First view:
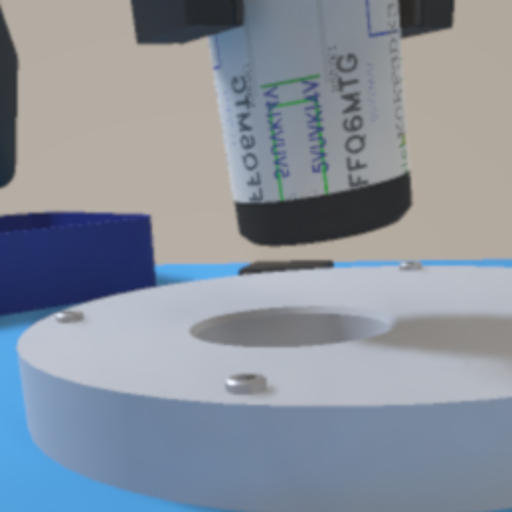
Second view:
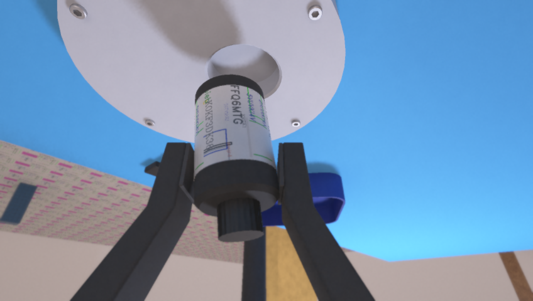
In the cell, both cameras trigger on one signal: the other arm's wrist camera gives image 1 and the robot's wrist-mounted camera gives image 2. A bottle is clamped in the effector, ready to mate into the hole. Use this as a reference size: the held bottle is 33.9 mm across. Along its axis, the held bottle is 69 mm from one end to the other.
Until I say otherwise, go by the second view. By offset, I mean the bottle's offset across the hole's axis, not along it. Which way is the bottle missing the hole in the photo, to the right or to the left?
It's missing it to the left.
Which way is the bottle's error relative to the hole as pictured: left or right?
Left
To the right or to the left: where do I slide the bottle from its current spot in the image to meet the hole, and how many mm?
To the right, 6.3 mm
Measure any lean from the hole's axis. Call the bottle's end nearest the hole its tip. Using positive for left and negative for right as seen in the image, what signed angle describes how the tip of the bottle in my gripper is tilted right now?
8°
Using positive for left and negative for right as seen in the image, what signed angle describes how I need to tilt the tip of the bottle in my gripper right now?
-8°
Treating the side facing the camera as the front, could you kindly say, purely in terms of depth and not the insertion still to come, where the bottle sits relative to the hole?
In front of it
